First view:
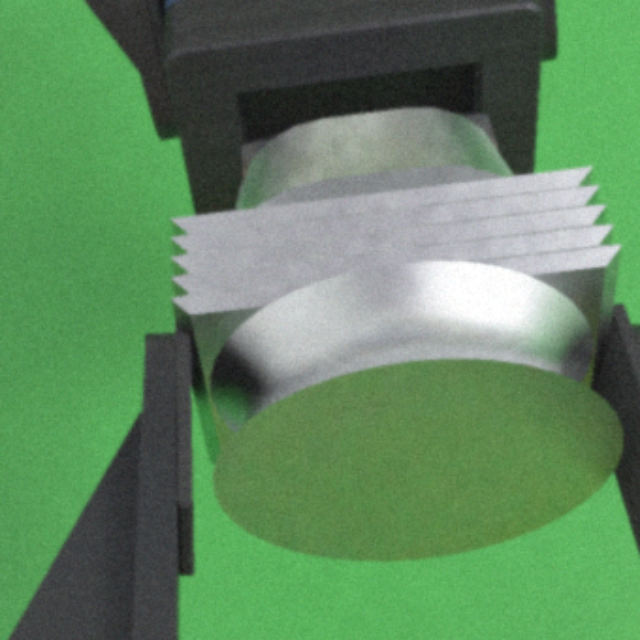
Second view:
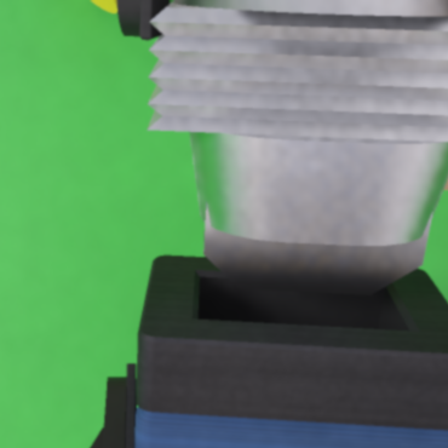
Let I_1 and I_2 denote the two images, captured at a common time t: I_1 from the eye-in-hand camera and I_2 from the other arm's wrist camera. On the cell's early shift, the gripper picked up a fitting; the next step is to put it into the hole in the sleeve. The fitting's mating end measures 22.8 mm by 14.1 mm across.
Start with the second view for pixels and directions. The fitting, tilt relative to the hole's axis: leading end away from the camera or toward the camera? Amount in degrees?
0.0 degrees

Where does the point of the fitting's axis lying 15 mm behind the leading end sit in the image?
(316, 146)

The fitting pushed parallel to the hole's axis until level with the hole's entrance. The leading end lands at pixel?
(298, 298)

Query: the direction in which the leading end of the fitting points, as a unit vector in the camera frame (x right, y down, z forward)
[-0.02, 0.89, 0.45]

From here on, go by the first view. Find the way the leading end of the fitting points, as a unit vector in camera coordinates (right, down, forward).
[-0.03, -0.72, 0.69]

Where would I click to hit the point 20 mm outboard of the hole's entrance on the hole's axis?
(383, 281)

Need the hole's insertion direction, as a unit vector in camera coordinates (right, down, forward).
[-0.03, -0.72, 0.69]

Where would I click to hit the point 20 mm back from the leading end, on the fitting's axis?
(387, 301)

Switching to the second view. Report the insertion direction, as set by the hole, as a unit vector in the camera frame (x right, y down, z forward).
[-0.03, 0.89, 0.45]

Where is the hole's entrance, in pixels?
(298, 298)

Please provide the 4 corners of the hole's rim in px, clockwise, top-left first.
(199, 271), (386, 281), (412, 328), (198, 317)

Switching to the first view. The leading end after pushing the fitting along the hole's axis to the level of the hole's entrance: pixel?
(359, 141)

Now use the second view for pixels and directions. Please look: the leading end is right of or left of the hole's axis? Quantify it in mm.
0 mm

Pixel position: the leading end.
(300, 277)

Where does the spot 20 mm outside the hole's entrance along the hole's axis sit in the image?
(319, 122)

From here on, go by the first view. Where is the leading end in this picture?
(362, 157)

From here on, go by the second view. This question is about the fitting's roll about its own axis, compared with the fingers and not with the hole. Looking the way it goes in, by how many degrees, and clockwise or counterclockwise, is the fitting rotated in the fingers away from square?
It's rotated 8.1° counterclockwise away from square.

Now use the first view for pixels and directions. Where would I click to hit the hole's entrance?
(359, 142)

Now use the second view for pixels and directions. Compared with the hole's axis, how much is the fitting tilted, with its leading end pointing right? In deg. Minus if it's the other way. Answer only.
0.1
